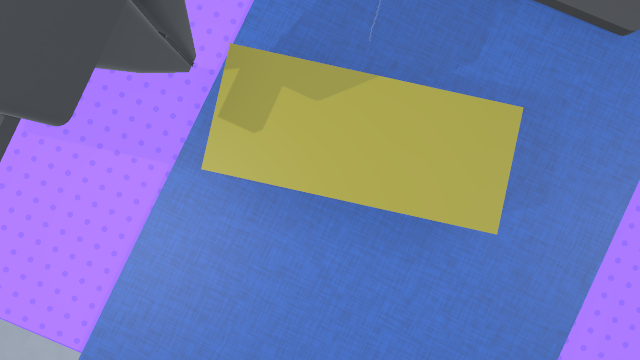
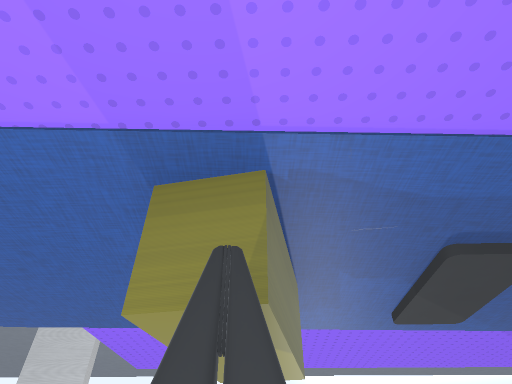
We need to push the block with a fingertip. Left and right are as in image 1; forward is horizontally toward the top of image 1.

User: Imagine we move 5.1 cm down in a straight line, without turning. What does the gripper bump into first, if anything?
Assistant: Nothing
